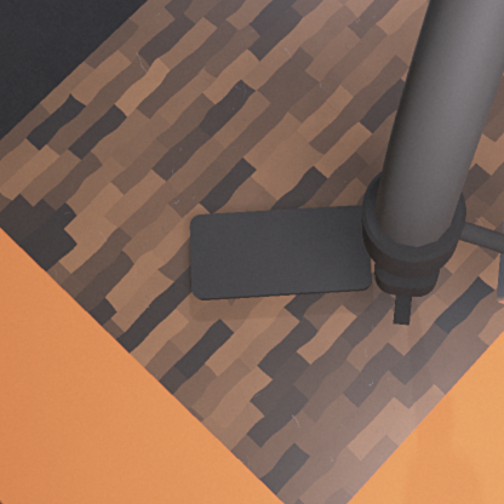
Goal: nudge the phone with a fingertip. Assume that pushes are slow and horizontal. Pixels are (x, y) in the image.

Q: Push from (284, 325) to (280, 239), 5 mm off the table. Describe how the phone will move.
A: It slides along with almost no turn.
